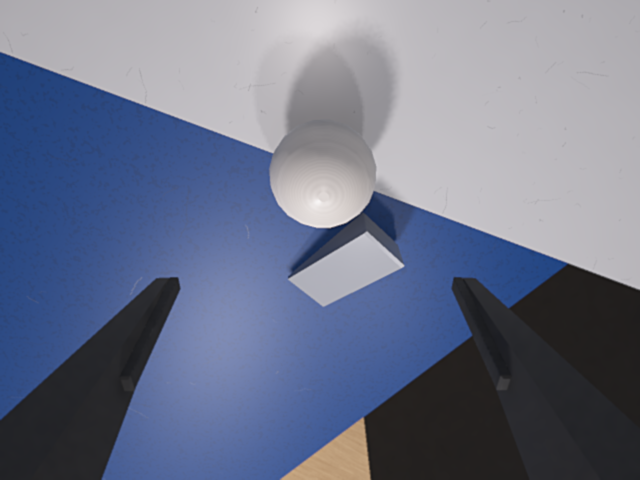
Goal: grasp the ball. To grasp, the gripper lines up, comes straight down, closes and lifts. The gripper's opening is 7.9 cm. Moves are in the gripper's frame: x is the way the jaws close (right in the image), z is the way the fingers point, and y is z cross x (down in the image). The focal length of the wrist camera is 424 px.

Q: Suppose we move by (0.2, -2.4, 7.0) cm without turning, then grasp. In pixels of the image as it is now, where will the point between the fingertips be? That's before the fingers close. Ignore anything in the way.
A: (321, 130)

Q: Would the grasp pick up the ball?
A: No
